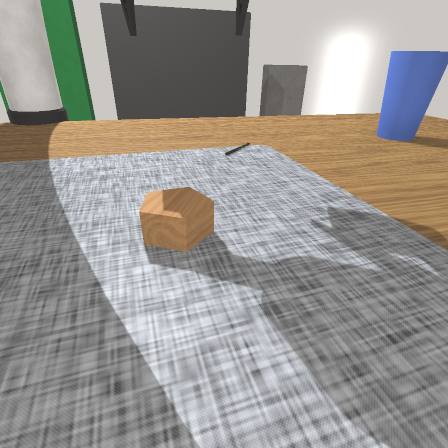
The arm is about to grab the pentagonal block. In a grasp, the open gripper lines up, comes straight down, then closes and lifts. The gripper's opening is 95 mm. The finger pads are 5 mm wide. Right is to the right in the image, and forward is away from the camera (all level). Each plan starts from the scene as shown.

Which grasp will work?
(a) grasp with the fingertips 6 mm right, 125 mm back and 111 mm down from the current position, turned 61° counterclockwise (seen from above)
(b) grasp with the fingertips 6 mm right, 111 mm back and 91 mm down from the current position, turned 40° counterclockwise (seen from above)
(a)

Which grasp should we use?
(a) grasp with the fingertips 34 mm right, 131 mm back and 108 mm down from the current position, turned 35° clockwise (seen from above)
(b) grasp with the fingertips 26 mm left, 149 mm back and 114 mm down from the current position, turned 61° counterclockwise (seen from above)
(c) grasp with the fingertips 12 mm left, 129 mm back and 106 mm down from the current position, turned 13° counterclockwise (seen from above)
(c)
